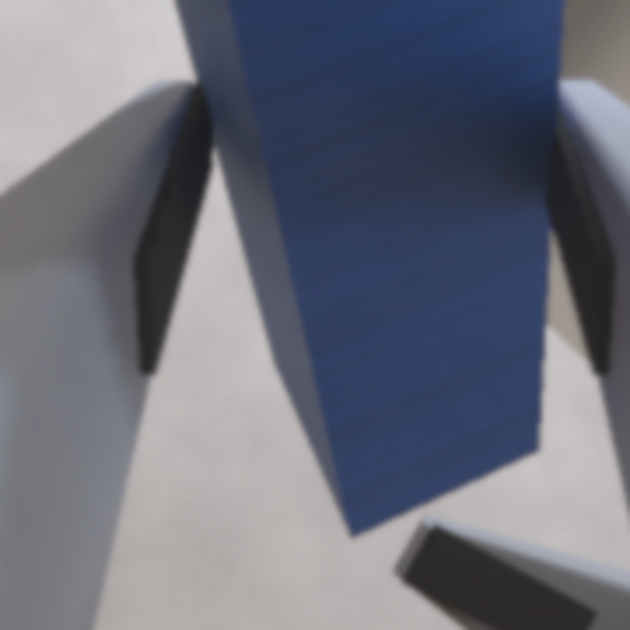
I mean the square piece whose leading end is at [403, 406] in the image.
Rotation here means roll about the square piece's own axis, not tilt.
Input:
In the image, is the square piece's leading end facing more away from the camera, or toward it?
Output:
away
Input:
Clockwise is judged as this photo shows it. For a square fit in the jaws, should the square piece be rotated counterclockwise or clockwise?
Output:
clockwise
